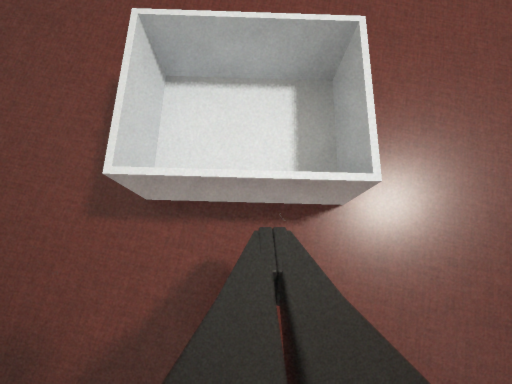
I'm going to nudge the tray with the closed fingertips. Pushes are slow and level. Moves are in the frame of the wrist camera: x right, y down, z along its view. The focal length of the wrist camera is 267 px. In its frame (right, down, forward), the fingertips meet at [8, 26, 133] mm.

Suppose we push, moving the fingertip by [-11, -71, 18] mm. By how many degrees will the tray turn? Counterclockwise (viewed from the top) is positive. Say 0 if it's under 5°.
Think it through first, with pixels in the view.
The push goes from [271, 243] to [249, 112].
In the view, it goes mostly up.
The center of mass is at [247, 120]. Projected to the push's height, it's at [246, 94].
The push's line passes through the center of mass.
Pushing up, through the center of mass, slides it with almost no turn.
Answer: 0

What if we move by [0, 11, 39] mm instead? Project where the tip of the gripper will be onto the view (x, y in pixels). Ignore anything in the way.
[268, 248]

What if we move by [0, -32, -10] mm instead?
[272, 176]

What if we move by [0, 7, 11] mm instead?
[270, 251]

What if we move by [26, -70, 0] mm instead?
[323, 101]

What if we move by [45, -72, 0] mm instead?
[363, 97]

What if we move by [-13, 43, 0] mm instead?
[246, 328]
